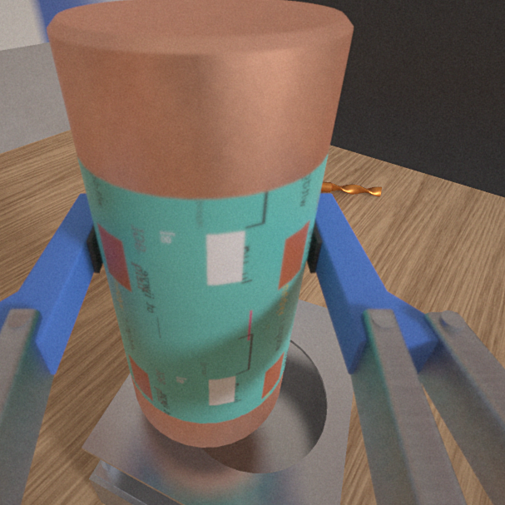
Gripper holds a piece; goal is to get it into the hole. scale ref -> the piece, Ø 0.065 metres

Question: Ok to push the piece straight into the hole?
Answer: No. Shift the piece 21 mm to the right. Then guide it straight in.
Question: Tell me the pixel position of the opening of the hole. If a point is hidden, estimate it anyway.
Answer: (252, 387)
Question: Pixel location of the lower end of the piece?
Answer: (207, 368)
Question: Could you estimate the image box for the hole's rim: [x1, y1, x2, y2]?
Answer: [179, 326, 327, 473]
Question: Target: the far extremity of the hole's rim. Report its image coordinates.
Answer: (252, 326)
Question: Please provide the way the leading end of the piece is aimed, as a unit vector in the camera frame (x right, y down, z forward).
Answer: [0.00, 0.81, 0.58]
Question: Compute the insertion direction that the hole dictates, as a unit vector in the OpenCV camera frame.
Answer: [0.00, 0.81, 0.58]
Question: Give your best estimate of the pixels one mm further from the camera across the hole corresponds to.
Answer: 2.1
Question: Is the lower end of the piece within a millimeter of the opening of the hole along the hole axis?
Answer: no
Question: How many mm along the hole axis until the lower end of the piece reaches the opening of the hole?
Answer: 13 mm
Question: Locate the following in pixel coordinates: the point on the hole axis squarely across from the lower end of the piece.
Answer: (253, 372)
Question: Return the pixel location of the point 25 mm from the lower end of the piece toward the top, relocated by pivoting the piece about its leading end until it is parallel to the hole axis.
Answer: (207, 334)
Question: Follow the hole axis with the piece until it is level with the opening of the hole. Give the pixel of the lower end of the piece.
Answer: (208, 383)
